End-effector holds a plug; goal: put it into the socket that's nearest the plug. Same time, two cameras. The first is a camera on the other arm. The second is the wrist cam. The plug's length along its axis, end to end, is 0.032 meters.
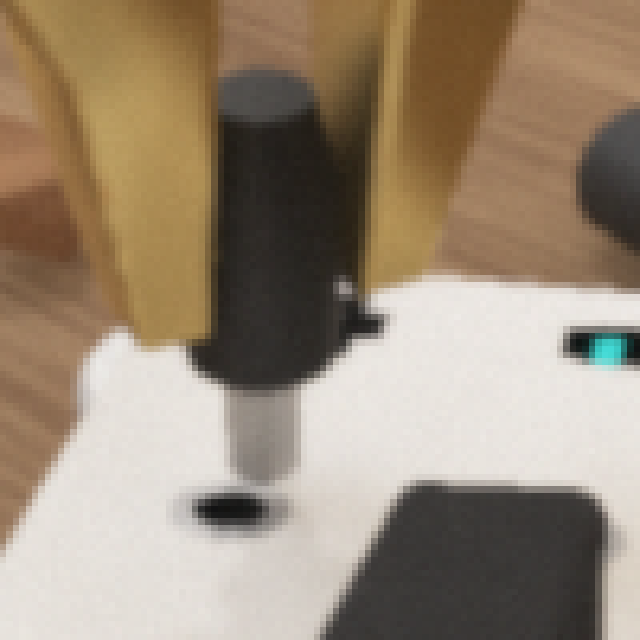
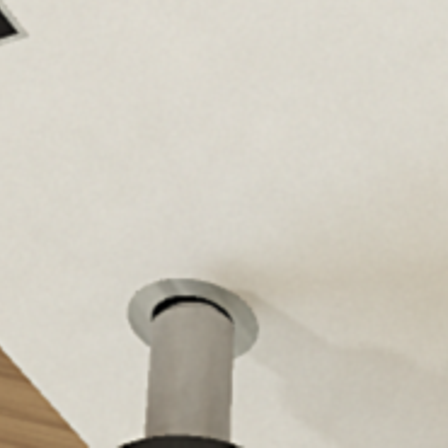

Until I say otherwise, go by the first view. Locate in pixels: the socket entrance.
(230, 509)
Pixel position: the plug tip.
(263, 469)
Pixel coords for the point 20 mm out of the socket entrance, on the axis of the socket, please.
(226, 257)
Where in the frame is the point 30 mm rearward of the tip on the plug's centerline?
(260, 114)
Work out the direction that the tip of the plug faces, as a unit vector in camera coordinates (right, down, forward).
[-0.11, 0.75, 0.65]
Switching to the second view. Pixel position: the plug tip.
(193, 317)
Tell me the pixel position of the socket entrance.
(192, 321)
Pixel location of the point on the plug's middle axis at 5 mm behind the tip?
(189, 387)
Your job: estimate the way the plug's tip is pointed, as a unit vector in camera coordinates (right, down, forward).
[0.03, -0.68, 0.73]
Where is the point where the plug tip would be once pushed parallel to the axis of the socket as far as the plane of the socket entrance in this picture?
(198, 291)
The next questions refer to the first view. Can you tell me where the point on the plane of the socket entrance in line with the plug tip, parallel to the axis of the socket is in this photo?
(263, 495)
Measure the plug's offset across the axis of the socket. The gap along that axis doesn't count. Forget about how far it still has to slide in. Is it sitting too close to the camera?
No
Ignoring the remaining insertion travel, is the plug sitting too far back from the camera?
Yes.
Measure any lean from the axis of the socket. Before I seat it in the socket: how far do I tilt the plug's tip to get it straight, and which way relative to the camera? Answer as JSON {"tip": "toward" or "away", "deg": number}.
{"tip": "toward", "deg": 9.7}
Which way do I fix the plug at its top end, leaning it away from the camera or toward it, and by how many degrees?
Away from the camera, 9.7°
